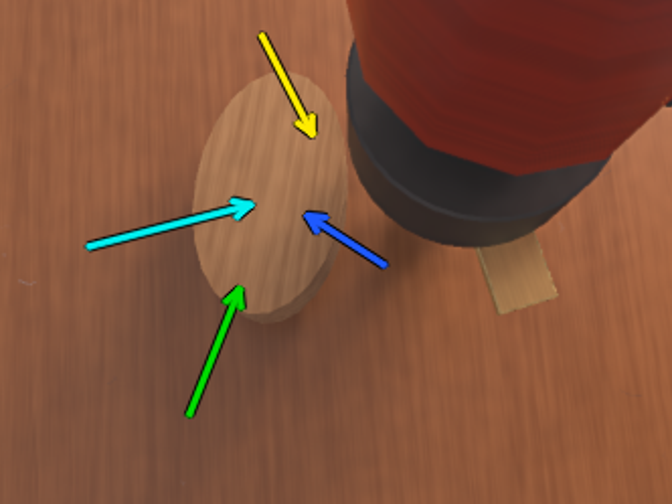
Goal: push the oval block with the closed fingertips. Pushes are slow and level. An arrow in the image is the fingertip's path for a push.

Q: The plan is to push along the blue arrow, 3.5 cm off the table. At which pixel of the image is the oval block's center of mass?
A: (275, 200)

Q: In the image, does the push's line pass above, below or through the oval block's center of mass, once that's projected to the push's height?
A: Through it

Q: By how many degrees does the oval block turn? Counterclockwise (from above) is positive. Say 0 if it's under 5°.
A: 0
